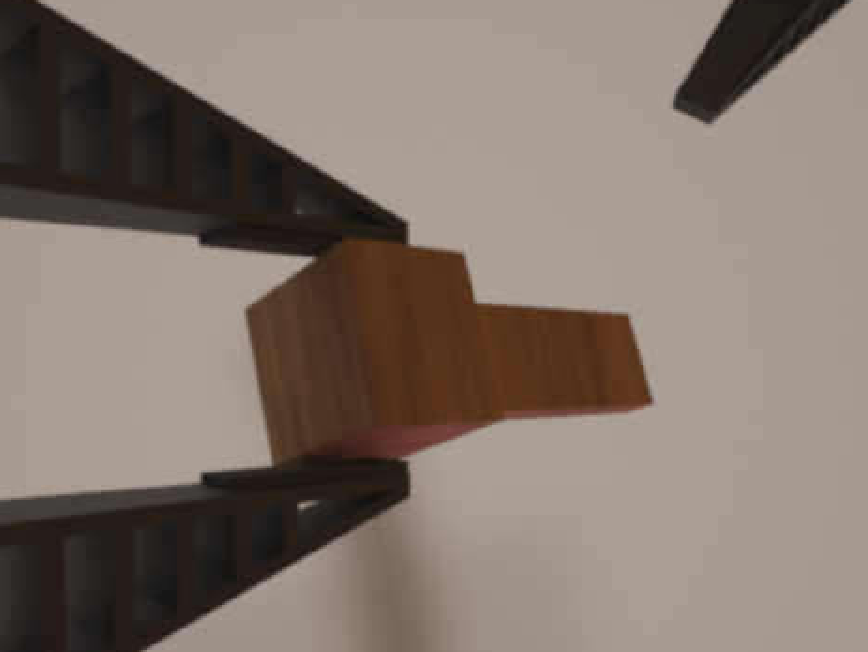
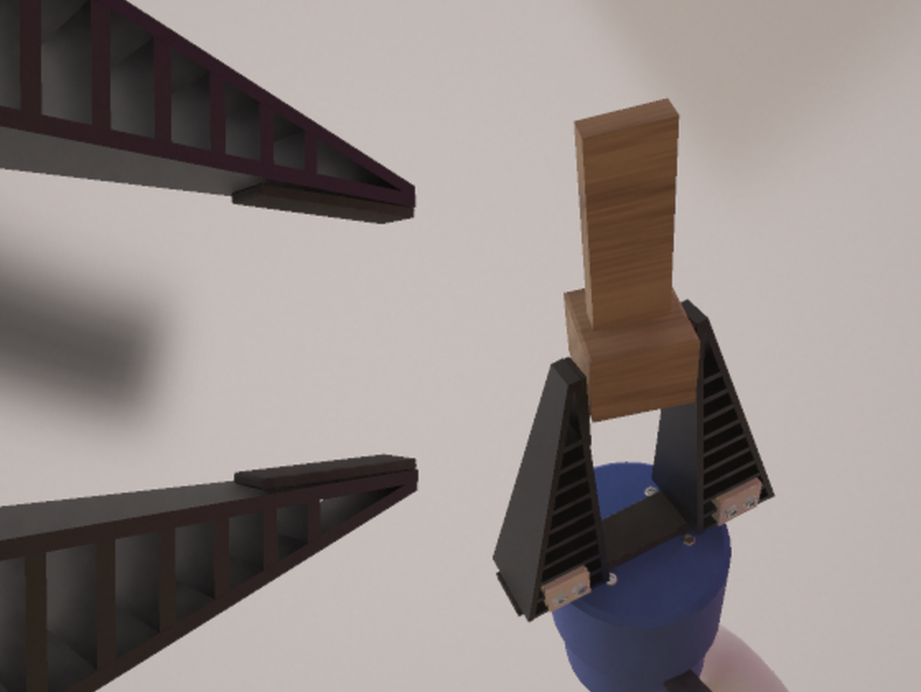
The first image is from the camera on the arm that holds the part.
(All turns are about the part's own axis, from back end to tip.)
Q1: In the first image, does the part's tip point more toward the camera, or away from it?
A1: Away
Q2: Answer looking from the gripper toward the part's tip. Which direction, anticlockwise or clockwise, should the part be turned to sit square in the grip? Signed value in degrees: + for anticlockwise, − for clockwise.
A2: -17
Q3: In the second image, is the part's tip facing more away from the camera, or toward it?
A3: Toward
